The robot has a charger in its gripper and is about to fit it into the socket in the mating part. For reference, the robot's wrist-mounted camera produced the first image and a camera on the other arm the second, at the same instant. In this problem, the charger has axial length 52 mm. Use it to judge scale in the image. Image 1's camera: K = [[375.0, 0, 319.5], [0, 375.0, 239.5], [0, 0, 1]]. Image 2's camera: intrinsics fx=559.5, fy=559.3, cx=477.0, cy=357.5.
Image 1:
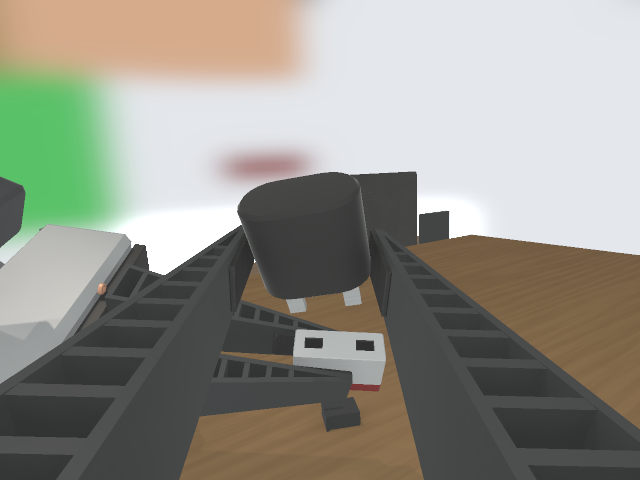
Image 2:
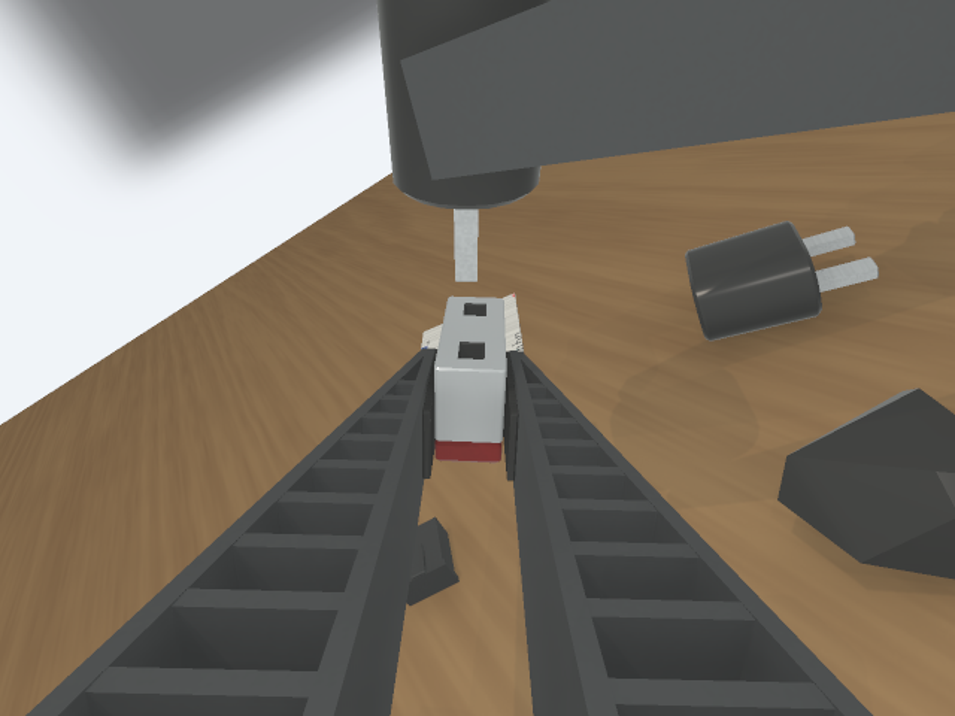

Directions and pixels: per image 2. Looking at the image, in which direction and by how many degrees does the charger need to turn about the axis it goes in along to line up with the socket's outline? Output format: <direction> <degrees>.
clockwise 2

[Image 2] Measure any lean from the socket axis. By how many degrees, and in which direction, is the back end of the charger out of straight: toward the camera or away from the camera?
12°, toward the camera

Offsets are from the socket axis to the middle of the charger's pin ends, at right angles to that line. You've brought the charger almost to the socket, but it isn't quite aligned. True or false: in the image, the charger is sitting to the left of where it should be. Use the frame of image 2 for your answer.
True

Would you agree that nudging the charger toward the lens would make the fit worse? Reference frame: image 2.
Yes

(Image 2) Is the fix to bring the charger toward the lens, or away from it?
Away from the lens, 7 mm.
